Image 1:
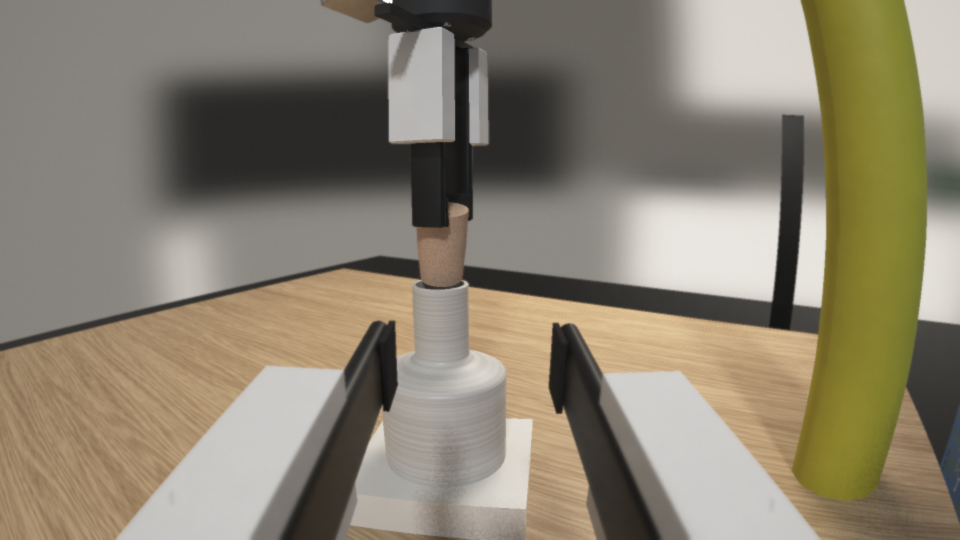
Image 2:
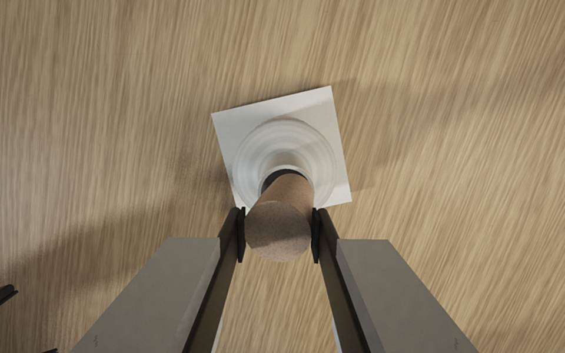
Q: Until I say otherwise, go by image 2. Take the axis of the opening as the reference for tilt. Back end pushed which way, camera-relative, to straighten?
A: Toward the camera.
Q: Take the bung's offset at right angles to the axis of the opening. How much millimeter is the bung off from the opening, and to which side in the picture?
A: 3.1 mm to the right
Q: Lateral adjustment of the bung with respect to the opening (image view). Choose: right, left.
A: Left
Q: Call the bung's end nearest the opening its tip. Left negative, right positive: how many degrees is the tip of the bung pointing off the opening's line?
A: 12°
